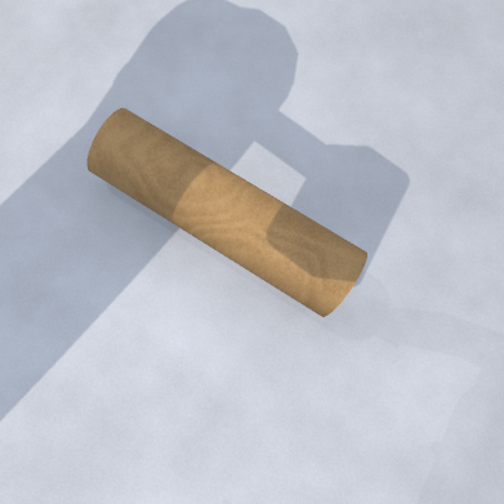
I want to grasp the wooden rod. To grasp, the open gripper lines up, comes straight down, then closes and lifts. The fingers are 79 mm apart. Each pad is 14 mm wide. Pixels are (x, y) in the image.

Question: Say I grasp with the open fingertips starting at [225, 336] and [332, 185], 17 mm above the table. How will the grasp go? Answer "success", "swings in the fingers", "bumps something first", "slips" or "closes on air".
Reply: success
